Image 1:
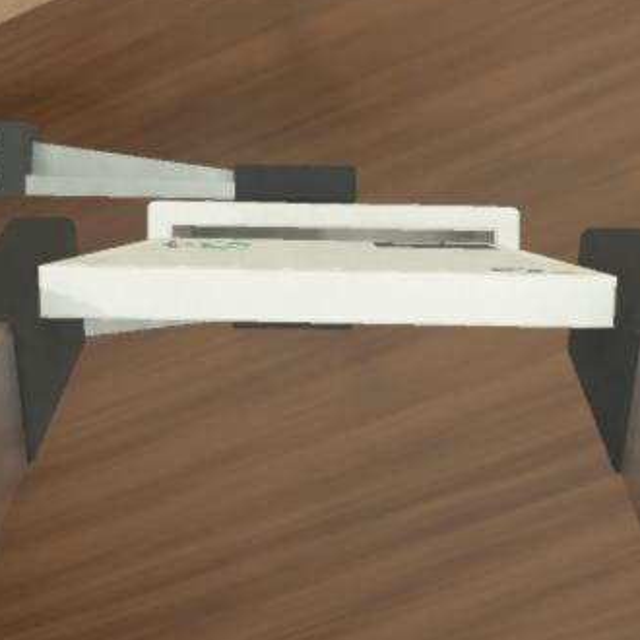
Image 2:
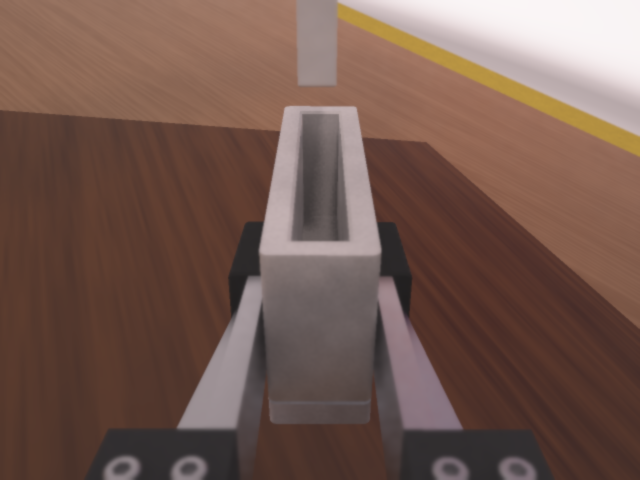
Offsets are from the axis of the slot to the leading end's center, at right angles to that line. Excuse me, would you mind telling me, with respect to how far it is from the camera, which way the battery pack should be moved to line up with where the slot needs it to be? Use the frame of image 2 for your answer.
Farther from the camera

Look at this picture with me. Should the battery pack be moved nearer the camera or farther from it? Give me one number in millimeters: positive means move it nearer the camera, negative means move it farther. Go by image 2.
-1.1 mm

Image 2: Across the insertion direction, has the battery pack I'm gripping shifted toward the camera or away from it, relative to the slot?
It has shifted toward the camera.
